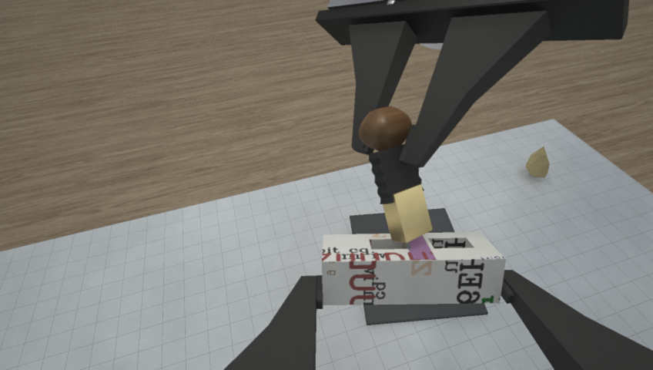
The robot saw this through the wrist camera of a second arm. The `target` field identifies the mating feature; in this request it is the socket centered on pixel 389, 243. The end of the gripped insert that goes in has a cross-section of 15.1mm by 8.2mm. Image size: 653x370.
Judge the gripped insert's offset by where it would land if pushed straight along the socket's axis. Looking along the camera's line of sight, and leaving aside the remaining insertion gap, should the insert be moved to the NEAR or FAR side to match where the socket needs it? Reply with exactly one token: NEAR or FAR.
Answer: NEAR

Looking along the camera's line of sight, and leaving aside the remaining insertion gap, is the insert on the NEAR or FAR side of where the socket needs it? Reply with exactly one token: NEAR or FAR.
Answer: FAR

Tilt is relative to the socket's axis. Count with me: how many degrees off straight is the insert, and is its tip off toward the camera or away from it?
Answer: 9 degrees, toward the camera.

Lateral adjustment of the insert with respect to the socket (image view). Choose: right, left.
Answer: Left

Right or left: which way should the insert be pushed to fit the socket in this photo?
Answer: It should be pushed to the left.

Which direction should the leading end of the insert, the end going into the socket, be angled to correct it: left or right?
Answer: left

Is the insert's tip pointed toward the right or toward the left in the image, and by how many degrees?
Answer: Toward the right, 16°
